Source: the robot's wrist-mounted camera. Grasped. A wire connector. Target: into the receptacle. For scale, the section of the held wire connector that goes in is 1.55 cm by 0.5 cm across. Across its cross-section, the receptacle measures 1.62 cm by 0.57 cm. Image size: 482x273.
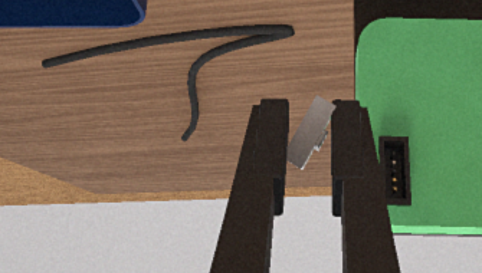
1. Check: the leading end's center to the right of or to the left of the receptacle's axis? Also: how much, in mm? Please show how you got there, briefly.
Leading end at x=309, y=138, receptacle at x=395, y=169
Gap along the axis ≈ 15.6 mm
Pushed straight in, it lands at x=308, y=152
Its miss has a component of 85.9 px to the left
Scale that way ≈ 3.51 px/mm
Offset = 85.9 / 3.51 = 24.5 mm
Final answer: 24.5 mm left
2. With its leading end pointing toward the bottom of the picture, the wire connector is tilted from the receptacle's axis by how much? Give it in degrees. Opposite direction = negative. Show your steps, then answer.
Leading end at x=309, y=138
10 mm back along its center line: x=309, y=135
If it were straight, that would be at x=310, y=128
The difference has a component of 6.8 px toward the bottom of the picture
At about 3.9 px/mm, that's 6.8 / 3.9 = 1.7 mm
Its back end leans asin(1.7 / 10) = 10° that way, so its leading end points toward the top of the picture
Final answer: -10
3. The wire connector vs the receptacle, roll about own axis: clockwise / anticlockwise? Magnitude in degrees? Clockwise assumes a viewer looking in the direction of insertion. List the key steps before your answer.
Across its leading end, its midline runs from x=301, y=133 to x=317, y=143
Matched to the receptacle, that would run from x=300, y=138 to x=318, y=138
So it's rolled about 29° clockwise
Final answer: 29° clockwise
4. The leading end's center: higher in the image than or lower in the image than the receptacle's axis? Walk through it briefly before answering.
Leading end at x=309, y=138, receptacle at x=395, y=169
Gap along the axis ≈ 15.6 mm
Pushed straight in, it lands at x=308, y=152
Its miss has a component of 16.5 px toward the top of the picture
Scale that way ≈ 3.55 px/mm
Offset = 16.5 / 3.55 = 4.6 mm
Final answer: higher
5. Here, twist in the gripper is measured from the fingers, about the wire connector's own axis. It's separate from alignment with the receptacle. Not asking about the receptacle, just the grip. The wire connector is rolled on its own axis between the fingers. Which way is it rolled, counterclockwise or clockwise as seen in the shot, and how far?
Clockwise, 29°
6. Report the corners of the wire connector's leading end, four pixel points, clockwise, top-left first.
x=315, y=108, x=331, y=117, x=303, y=169, x=286, y=159
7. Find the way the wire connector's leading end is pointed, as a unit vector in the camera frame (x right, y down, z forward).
[0.00, 0.32, 0.95]
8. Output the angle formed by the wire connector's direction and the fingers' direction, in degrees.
42
